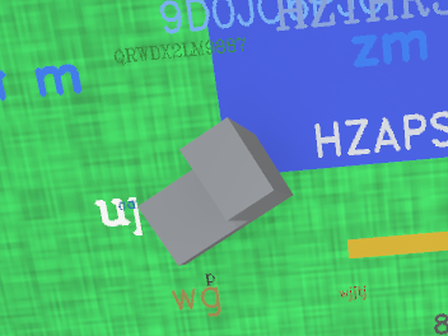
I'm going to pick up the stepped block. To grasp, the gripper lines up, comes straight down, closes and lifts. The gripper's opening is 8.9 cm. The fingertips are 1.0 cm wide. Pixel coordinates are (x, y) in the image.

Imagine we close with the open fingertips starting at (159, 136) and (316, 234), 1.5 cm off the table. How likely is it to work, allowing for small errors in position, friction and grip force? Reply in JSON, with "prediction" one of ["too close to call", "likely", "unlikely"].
{"prediction": "likely"}
